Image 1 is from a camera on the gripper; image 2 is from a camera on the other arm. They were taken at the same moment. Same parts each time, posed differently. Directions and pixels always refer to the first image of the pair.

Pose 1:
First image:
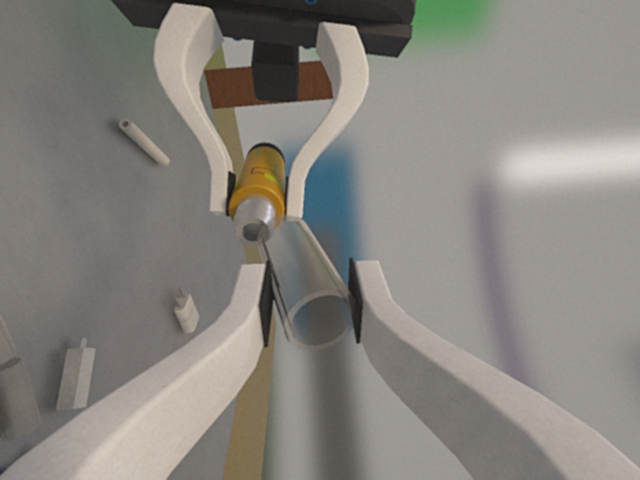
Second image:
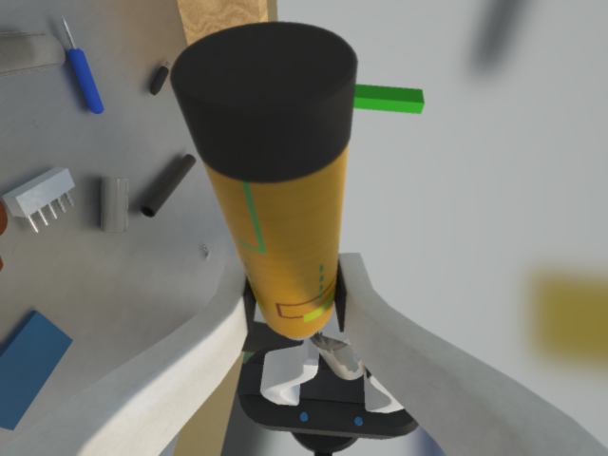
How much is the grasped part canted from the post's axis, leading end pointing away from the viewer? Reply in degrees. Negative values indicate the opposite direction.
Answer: 3

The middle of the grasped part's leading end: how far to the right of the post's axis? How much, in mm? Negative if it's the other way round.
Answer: 11.6

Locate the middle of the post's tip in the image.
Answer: (252, 232)

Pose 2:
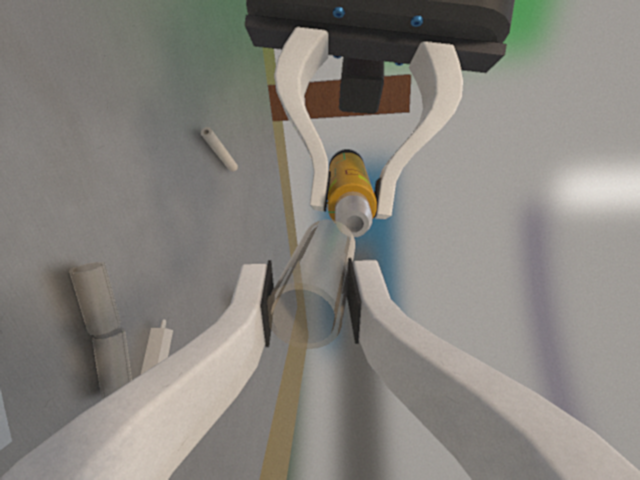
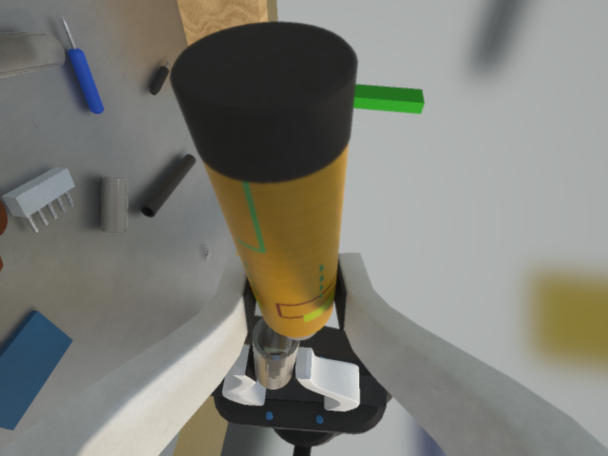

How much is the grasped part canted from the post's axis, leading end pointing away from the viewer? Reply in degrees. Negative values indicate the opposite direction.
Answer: 5

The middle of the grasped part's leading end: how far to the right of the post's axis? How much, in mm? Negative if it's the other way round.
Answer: -10.6

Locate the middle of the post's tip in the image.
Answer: (354, 224)
